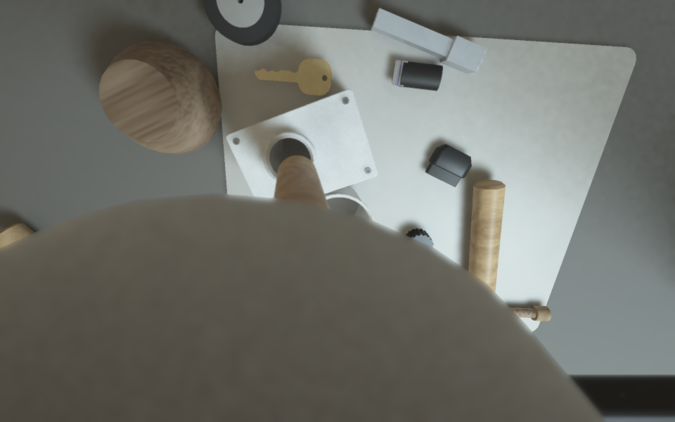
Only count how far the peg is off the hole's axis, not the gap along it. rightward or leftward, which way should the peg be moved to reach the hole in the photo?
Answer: leftward
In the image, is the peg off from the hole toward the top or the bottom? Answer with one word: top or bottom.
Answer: bottom
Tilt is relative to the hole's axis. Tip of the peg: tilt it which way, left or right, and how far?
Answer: 8° to the right
